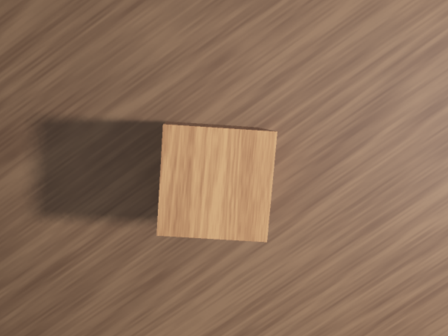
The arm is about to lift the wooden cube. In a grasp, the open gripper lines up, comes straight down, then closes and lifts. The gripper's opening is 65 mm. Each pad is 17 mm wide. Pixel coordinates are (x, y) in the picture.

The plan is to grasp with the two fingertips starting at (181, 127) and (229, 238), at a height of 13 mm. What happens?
A finger hits the wooden cube on the way in.
